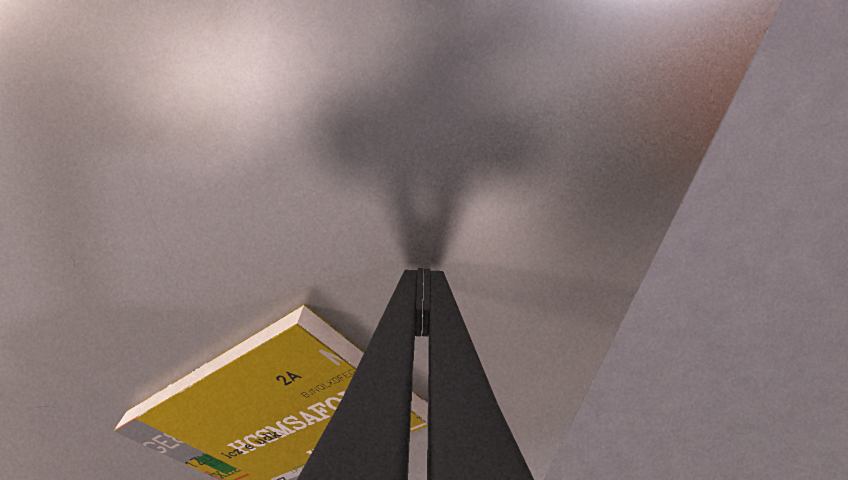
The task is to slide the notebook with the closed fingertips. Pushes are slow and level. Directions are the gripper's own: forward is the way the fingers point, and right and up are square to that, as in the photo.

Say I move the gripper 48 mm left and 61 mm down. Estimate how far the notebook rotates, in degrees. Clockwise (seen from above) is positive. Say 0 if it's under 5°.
0

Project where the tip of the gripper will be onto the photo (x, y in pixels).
(315, 379)
